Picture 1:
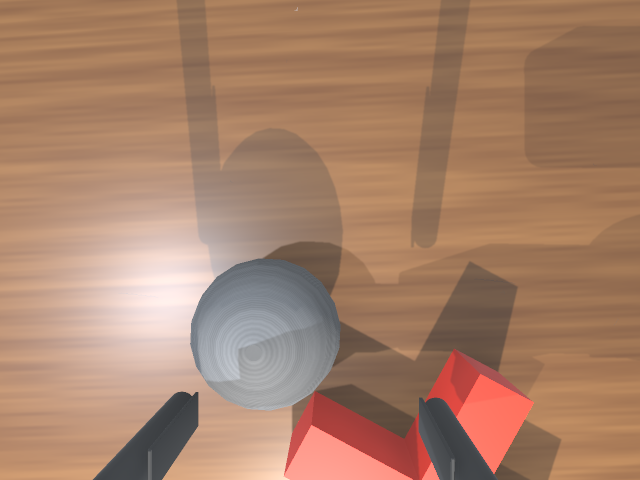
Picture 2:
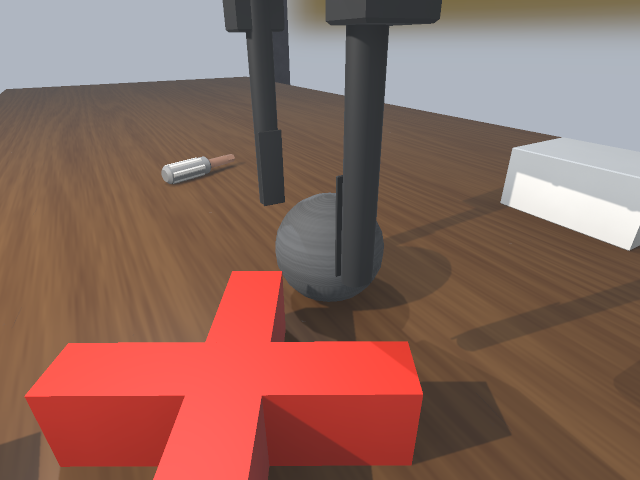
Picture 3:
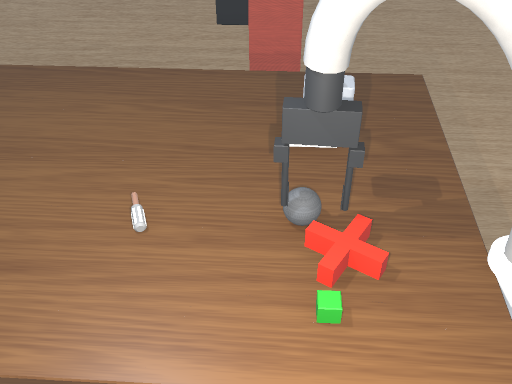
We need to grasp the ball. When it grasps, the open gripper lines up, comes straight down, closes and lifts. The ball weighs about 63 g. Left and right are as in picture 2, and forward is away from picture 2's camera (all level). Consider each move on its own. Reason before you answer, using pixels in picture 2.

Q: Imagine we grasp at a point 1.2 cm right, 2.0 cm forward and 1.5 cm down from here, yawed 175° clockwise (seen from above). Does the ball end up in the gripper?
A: Open fingertips: (294, 215) and (377, 273)
Their height above the table: 3.6 cm
Way in: clear.
The fingers overlap it by 2.2 cm from their tips.
Width at the pads: 5.7 cm
Once gripped, the pads press on it about 10° from head-on.
Weight: about 63 g
Center of mass: (329, 247), 0.3 cm horizontally from the middle of where it's gripped
The pads can hold that.
Answer: Yes.

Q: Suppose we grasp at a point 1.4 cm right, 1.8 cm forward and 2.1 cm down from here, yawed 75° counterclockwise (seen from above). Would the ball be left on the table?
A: Open fingertips: (260, 260) and (402, 244)
Their height above the table: 3.0 cm
Way in: clear.
The fingers overlap it by 2.8 cm from their tips.
Width at the pads: 5.7 cm
Once gripped, the pads press on it about 15° from head-on.
Weight: about 63 g
Center of mass: (329, 247), 0.8 cm horizontally from the middle of where it's gripped
The pads can hold that.
Answer: No.
